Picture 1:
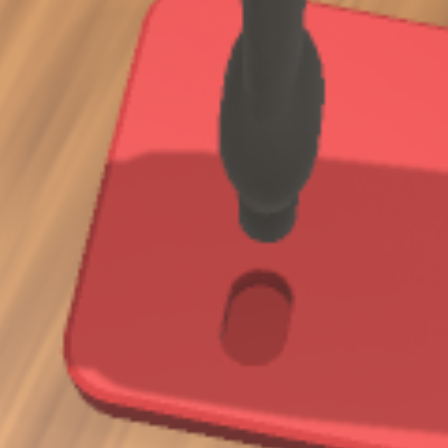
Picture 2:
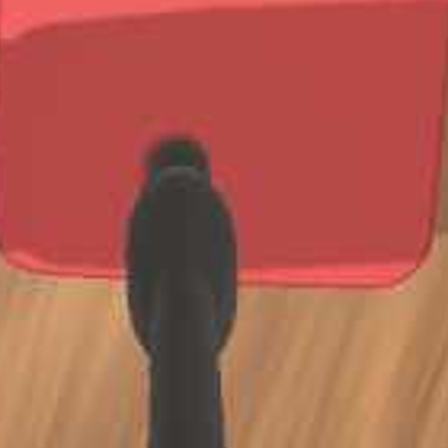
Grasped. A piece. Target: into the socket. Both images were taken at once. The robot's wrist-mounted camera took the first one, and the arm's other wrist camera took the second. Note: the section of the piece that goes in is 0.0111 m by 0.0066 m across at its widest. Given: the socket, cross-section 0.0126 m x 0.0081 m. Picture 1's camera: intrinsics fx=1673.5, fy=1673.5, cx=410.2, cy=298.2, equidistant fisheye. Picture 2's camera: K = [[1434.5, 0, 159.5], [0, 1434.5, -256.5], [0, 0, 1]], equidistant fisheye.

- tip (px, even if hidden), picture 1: [269, 198]
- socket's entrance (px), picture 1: [256, 316]
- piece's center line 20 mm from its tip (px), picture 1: [271, 131]
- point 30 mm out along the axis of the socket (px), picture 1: [256, 239]
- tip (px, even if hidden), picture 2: [179, 185]
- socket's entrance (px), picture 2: [174, 181]
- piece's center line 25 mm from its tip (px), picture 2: [181, 268]
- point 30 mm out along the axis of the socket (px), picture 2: [175, 268]
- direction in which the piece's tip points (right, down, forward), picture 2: [0.00, -0.01, 1.00]
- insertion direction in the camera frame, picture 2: [0.00, -0.01, 1.00]
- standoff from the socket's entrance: 23.5 mm
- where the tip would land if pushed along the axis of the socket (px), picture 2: [177, 126]
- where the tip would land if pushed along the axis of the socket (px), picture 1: [268, 262]
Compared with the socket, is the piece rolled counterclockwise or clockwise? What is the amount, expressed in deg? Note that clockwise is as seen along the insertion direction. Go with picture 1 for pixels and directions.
5° counterclockwise
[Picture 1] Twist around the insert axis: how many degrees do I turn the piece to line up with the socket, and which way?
5°, clockwise
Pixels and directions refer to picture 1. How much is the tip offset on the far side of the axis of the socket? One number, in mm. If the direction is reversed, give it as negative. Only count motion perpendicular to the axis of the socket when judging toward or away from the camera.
7.1
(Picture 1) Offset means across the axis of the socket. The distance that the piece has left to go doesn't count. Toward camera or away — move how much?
7.1 mm toward the camera.
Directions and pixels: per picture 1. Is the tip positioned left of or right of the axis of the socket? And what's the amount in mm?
1.4 mm right
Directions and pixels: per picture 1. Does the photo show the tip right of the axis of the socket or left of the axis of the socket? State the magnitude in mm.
1.4 mm right
